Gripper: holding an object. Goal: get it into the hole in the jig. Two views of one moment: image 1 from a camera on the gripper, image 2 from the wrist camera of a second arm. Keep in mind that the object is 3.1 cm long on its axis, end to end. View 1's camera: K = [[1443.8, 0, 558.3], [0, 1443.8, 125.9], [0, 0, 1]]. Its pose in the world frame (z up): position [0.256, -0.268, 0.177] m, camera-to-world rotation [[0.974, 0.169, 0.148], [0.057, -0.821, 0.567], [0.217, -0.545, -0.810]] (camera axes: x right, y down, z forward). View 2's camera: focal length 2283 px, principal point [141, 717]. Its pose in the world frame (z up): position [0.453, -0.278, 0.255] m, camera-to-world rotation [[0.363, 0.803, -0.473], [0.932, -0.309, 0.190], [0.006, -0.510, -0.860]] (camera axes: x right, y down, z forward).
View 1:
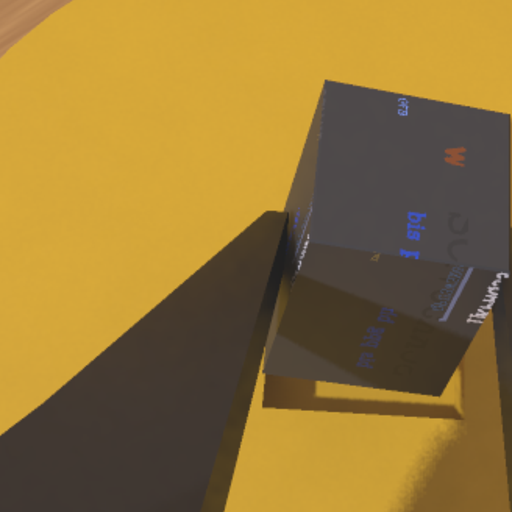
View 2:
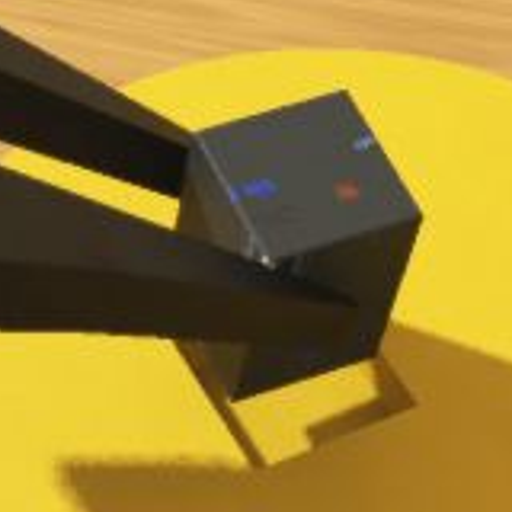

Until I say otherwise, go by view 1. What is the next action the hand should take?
Tilt the object's upper end 5.2° to the left and 4.8° toward the viewer, pivoting on its leading end. Move the object 1.9 mm to the right and 3.6 mm away from the viewer. Then slide it straight in.
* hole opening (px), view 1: [369, 322]
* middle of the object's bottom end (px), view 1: [358, 308]
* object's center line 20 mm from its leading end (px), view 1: [393, 225]
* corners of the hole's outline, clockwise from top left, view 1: [278, 229], [466, 245], [464, 420], [261, 407]
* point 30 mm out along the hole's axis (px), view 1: [396, 214]
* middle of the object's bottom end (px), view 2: [269, 319]
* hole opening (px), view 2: [293, 371]
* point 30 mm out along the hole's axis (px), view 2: [307, 227]
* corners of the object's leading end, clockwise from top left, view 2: [164, 280], [305, 238], [375, 358], [232, 404]
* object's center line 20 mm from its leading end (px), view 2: [293, 228]
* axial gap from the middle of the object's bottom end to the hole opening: 10.5 mm
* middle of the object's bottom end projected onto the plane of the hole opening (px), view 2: [265, 367]
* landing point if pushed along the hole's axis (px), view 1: [349, 342]
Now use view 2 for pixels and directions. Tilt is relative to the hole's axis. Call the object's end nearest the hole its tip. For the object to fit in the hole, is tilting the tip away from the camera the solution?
No
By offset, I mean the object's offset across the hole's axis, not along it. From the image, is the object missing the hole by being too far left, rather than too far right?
Yes
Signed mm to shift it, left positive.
-4.0 mm
